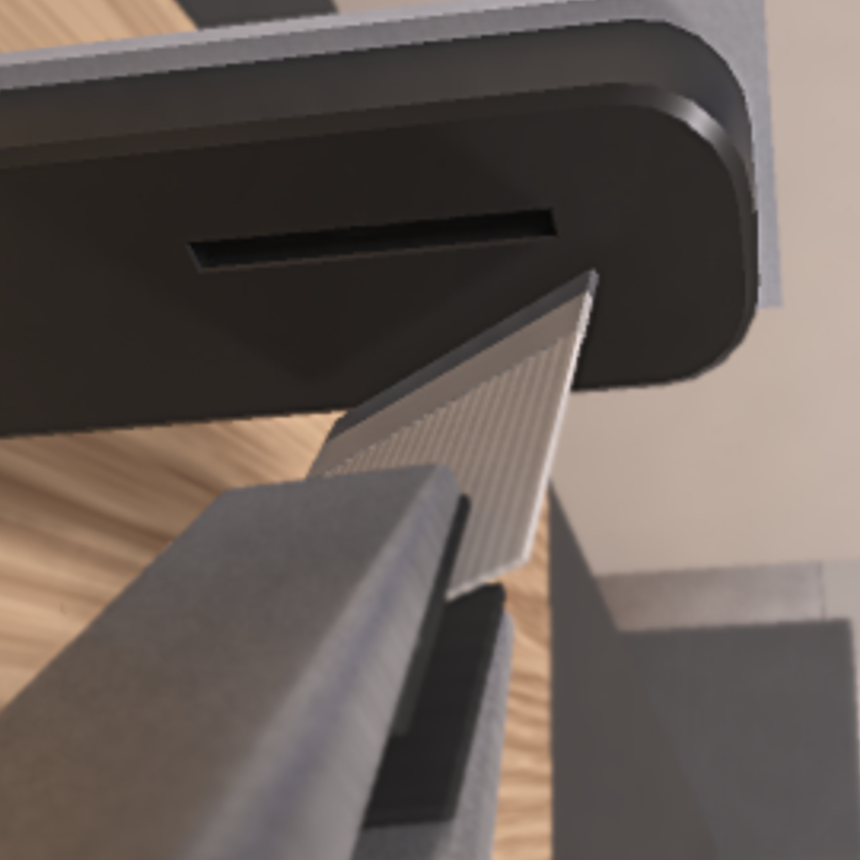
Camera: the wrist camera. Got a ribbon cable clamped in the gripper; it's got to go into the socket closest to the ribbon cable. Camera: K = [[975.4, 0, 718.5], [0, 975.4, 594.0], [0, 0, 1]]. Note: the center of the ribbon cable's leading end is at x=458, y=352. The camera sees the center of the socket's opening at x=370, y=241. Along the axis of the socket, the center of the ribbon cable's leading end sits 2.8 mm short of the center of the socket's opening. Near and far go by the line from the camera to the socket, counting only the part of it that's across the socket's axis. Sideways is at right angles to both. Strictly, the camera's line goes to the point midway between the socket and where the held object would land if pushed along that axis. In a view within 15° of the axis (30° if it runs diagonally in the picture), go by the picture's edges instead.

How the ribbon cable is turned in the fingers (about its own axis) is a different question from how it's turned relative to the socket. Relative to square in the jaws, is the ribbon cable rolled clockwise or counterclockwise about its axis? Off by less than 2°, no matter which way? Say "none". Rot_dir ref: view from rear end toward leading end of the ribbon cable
Counterclockwise

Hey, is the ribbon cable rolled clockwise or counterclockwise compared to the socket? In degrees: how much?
Counterclockwise, 25°

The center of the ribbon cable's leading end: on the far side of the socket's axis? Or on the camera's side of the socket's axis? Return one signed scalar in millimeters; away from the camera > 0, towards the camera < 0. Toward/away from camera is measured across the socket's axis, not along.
+4

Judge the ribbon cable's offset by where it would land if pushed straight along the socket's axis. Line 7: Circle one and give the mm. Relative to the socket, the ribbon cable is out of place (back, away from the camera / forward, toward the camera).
Back, away from the camera, 4 mm

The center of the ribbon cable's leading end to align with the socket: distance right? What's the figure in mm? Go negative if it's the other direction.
-10

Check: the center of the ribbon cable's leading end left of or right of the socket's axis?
Right

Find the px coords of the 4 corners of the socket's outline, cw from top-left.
x=188, y=246, x=549, y=211, x=554, y=236, x=200, y=269

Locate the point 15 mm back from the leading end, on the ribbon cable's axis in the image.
x=417, y=453

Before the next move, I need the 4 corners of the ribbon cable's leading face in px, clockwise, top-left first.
x=338, y=417, x=588, y=270, x=594, y=278, x=345, y=424

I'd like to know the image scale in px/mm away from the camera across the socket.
10.3

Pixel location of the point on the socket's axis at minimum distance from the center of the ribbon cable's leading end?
x=361, y=256

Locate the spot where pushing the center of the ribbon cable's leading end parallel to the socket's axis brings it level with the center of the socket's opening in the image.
x=465, y=336

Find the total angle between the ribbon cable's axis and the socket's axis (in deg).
1°
